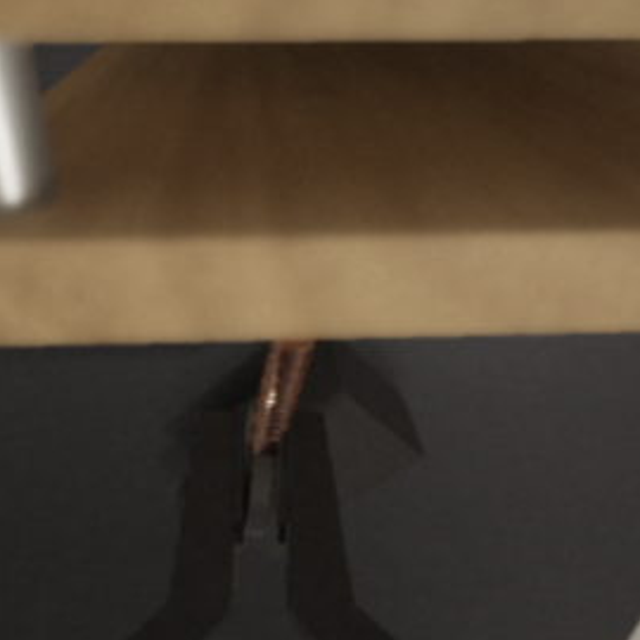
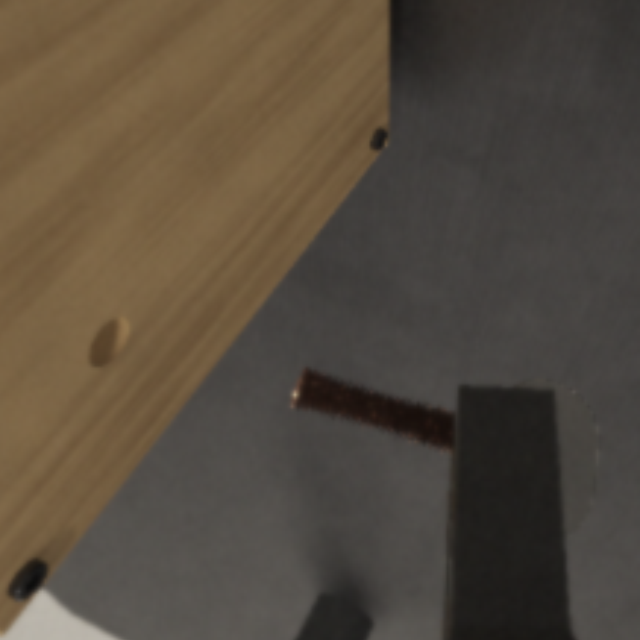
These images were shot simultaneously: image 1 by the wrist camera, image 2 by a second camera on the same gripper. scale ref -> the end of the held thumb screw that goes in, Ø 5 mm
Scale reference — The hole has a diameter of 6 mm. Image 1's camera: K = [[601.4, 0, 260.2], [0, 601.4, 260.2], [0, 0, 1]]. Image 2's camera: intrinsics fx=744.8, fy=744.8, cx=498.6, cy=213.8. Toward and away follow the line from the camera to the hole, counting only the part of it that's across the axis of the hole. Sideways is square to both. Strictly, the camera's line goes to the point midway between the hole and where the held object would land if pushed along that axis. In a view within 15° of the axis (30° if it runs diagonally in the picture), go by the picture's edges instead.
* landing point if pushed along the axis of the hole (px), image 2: (136, 314)
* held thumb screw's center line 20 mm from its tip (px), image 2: (468, 437)

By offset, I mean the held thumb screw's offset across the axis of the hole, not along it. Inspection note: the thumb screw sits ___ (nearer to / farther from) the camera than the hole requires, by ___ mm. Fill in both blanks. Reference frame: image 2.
Farther from, 2 mm
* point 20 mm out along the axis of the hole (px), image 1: (302, 346)
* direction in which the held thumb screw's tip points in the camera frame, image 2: [-0.95, -0.31, -0.08]

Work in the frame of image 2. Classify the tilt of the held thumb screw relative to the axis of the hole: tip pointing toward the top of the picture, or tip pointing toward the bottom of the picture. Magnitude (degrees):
8° down

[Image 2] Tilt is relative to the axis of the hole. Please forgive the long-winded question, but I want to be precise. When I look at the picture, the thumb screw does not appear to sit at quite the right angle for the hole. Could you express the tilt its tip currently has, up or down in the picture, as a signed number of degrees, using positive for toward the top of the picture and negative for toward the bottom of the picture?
-8°
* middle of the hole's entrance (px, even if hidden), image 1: (309, 173)
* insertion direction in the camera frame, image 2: [-0.92, -0.35, 0.17]
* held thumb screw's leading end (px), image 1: (295, 335)
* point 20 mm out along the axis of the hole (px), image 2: (264, 412)
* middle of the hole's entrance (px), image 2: (109, 342)
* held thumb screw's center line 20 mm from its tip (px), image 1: (266, 433)
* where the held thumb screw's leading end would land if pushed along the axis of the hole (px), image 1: (301, 158)

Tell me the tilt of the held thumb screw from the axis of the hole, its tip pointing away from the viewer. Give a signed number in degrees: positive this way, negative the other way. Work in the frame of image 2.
-13

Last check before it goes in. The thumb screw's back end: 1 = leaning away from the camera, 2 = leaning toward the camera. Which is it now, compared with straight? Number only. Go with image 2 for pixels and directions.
1
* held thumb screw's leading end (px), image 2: (298, 386)
